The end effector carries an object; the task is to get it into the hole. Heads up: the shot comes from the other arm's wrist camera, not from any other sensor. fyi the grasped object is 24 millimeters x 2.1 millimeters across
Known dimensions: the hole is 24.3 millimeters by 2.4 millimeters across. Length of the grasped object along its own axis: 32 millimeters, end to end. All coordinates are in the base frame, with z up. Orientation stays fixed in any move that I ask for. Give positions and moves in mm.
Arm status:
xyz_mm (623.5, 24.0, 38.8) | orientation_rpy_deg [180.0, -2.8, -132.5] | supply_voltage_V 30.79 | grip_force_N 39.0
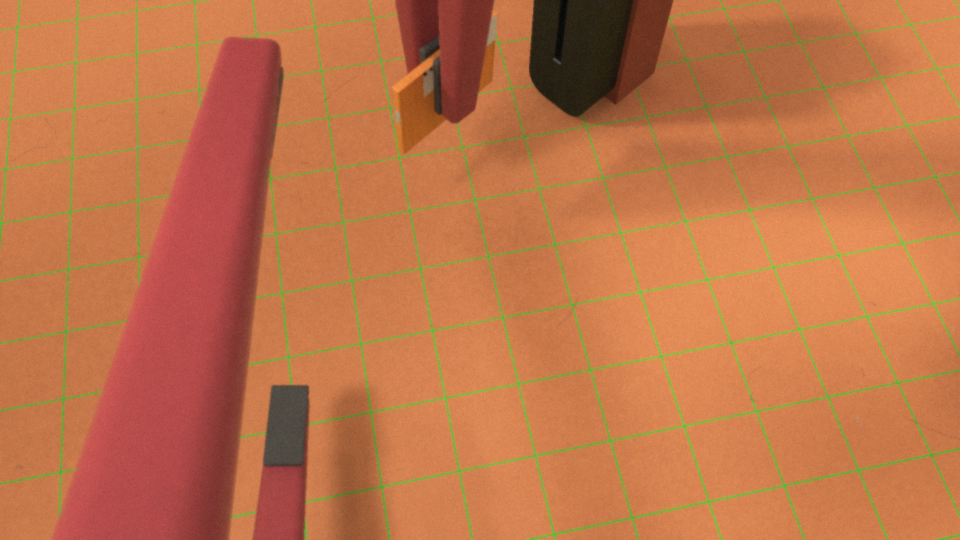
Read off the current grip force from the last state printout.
39.0 N
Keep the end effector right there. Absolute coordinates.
(623.5, 24.0, 38.8)
